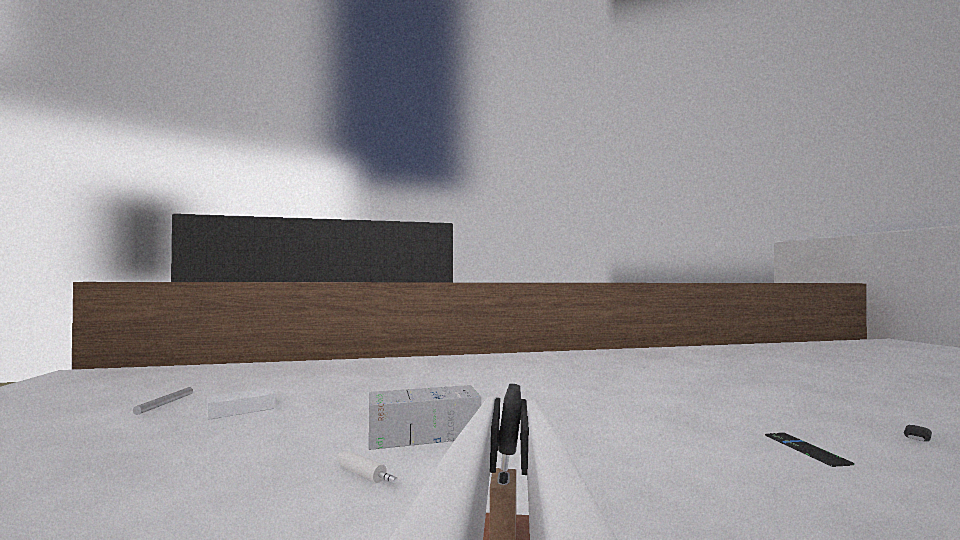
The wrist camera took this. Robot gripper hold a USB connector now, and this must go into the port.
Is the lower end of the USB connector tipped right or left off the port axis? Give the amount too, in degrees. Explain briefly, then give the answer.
Lower end at [504, 466]
20 mm back along its center line: [511, 411]
If it were straight, that would be at [504, 411]
The difference has a component of 6.9 px right
At about 2.74 px/mm, that's 6.9 / 2.74 = 2.5 mm
Its tail end leans asin(2.5 / 20) = 7° that way, so its lower end points left
Final answer: 7° left
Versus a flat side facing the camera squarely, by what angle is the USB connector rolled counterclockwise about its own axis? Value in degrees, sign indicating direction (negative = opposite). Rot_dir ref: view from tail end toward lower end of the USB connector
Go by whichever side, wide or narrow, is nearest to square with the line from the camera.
2
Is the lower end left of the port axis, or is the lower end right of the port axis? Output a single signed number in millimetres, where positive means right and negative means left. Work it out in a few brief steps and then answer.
Lower end at [504, 466], port at [503, 477]
Gap along the axis ≈ 8.5 mm
Pushed straight in, it lands at [504, 489]
Its miss has a component of 0.7 px right
Scale that way ≈ 2.67 px/mm
Offset = 0.7 / 2.67 = 0.3 mm
Final answer: 0.3
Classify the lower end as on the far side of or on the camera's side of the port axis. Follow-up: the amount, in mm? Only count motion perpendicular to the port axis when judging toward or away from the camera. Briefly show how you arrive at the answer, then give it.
Lower end at [504, 466], port at [503, 477]
Gap along the axis ≈ 8.5 mm
Pushed straight in, it lands at [504, 489]
Its miss has a component of 11.4 px towards the camera
Scale that way ≈ 1.37 px/mm
Offset = 11.4 / 1.37 = 8.3 mm
Final answer: 8.3 mm to the camera's side
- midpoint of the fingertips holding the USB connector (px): [510, 417]
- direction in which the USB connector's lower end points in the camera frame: [-0.13, 0.99, -0.01]
